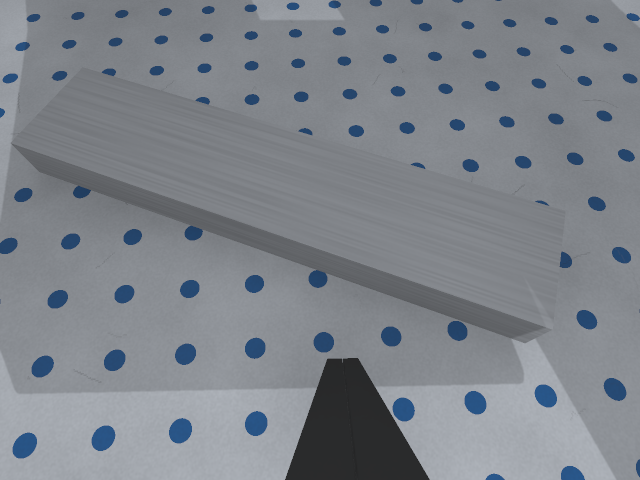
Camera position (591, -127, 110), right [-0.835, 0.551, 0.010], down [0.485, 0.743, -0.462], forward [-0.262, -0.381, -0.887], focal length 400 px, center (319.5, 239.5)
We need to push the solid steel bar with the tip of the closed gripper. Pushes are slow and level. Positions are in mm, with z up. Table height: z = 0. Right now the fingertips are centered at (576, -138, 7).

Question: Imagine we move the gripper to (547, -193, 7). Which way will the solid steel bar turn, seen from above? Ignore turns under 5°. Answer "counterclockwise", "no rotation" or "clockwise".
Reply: counterclockwise

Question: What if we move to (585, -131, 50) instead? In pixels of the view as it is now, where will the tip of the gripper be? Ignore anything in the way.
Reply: (341, 392)

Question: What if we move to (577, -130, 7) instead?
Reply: (359, 400)

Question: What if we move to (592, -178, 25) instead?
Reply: (194, 245)
